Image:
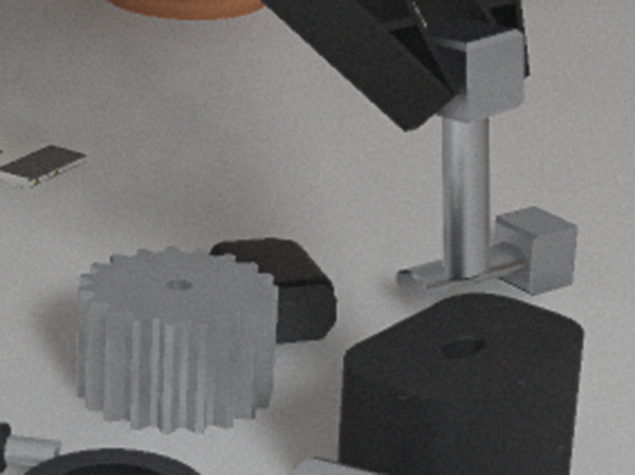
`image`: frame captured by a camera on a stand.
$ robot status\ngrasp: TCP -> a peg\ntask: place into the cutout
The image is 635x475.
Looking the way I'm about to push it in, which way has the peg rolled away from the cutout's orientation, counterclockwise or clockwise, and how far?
Clockwise, 9°.
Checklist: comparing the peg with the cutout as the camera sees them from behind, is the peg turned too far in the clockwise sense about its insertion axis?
Yes
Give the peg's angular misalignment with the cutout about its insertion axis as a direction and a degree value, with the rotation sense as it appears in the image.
clockwise 9 deg
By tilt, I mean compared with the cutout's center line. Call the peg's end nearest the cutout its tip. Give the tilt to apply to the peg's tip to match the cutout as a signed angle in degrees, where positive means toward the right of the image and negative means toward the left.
-5°
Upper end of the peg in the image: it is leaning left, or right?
left
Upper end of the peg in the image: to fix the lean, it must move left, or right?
right
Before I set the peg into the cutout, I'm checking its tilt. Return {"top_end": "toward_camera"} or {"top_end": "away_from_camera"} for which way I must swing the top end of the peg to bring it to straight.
{"top_end": "toward_camera"}
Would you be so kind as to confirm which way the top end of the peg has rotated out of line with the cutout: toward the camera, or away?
Away
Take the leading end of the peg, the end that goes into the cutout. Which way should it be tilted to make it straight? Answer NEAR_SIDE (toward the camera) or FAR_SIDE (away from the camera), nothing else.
FAR_SIDE
